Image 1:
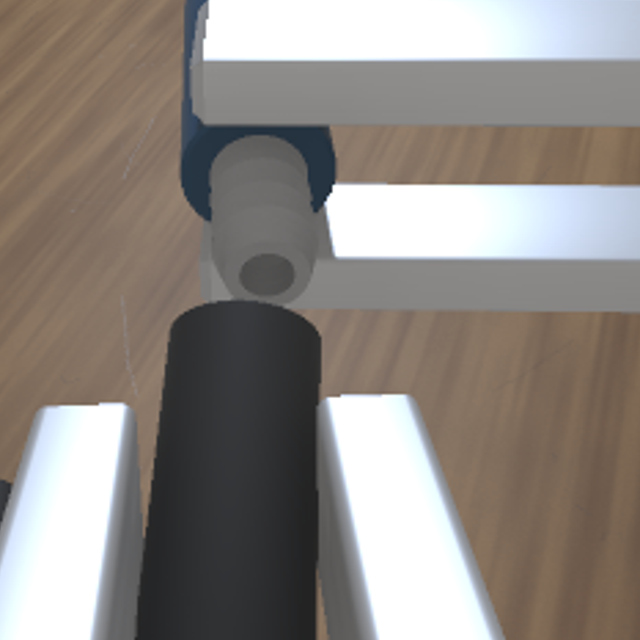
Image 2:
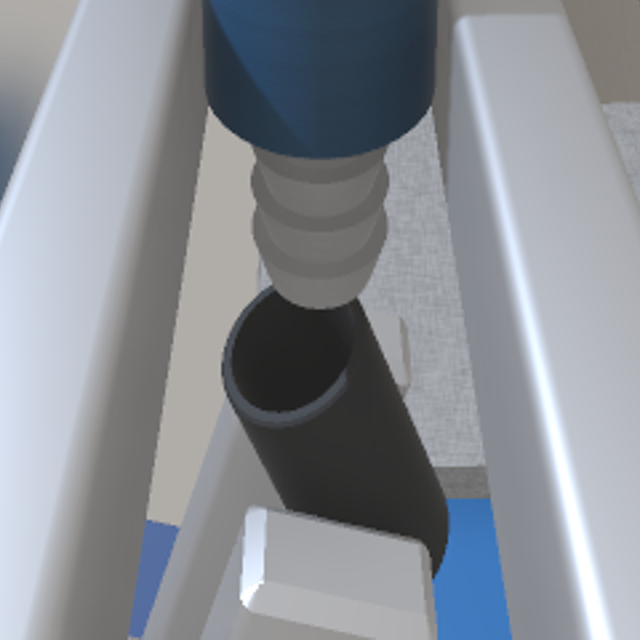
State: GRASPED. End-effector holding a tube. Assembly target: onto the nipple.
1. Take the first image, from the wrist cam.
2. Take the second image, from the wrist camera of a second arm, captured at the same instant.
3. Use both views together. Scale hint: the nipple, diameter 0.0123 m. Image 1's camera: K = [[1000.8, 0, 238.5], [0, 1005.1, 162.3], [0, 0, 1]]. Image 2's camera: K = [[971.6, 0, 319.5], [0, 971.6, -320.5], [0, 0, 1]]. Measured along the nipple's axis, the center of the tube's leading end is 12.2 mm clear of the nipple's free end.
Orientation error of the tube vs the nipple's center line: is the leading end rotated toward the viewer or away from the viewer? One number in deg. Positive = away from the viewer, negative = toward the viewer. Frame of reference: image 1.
-18

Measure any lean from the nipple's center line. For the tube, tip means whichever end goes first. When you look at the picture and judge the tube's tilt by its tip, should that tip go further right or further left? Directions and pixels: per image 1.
The tip should go further left.

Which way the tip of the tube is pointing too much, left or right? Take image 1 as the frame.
It points too much to the right.

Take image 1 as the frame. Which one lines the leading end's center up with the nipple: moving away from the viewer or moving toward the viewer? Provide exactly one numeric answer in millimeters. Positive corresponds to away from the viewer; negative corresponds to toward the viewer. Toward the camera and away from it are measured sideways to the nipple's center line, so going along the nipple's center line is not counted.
+2.8

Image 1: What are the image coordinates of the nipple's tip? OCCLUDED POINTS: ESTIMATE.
(267, 275)

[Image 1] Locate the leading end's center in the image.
(245, 336)

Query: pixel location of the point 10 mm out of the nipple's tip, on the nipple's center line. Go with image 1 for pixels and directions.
(272, 339)

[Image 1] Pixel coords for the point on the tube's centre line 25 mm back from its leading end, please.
(227, 607)

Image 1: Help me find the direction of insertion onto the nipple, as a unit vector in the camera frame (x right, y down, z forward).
[-0.03, -0.56, 0.83]

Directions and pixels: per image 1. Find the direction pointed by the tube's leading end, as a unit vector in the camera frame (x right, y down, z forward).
[0.06, -0.79, 0.61]

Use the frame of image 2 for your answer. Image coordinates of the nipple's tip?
(319, 263)

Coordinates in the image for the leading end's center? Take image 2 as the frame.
(292, 342)

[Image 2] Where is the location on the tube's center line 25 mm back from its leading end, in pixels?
(369, 501)

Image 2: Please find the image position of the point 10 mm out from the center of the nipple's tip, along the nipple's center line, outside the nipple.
(319, 351)

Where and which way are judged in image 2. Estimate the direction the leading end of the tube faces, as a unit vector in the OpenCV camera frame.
[-0.31, -0.89, -0.32]

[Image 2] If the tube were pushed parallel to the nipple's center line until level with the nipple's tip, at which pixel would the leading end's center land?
(291, 238)

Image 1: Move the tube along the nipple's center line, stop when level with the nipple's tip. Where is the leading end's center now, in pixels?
(241, 257)
